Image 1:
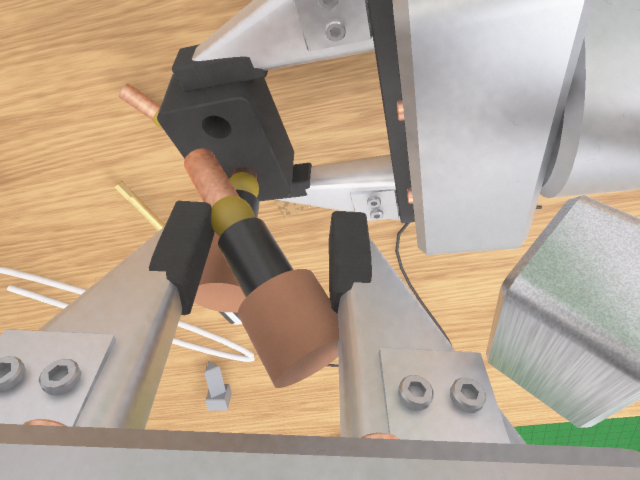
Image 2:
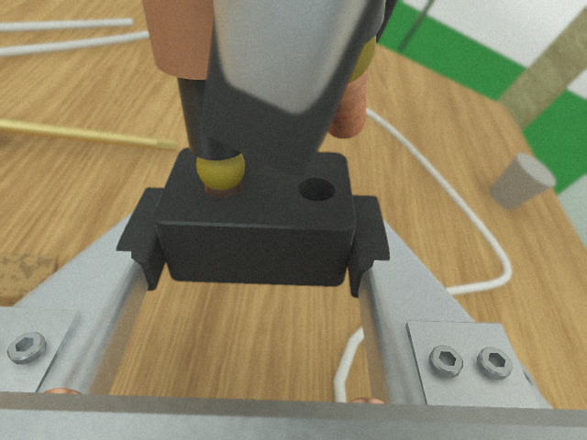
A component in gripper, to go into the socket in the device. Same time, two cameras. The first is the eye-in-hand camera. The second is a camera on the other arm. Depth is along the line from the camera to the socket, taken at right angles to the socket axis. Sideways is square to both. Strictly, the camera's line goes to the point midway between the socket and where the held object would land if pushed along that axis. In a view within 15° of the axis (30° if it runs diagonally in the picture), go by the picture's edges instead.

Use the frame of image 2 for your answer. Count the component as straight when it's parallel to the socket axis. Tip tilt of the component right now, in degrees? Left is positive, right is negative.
-7°
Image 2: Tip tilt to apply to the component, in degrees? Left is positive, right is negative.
+7°
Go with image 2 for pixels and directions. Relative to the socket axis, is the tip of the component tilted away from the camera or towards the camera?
away
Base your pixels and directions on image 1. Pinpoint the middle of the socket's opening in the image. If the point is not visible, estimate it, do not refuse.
(216, 127)
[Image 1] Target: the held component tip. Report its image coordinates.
(198, 160)
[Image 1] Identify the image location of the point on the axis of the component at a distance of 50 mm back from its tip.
(286, 312)
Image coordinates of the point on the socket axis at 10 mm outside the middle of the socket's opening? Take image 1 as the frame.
(211, 150)
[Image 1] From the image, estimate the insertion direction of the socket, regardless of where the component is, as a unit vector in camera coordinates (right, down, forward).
[0.03, -0.83, 0.56]
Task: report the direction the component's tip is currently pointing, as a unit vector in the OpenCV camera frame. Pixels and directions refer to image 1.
[-0.51, -0.75, 0.43]
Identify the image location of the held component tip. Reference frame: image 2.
(344, 121)
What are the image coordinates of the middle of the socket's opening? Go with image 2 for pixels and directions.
(316, 189)
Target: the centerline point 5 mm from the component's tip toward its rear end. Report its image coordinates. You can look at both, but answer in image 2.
(343, 107)
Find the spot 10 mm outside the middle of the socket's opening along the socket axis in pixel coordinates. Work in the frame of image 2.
(320, 153)
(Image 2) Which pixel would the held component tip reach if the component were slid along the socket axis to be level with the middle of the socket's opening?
(335, 190)
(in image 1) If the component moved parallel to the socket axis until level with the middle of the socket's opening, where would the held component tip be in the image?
(210, 115)
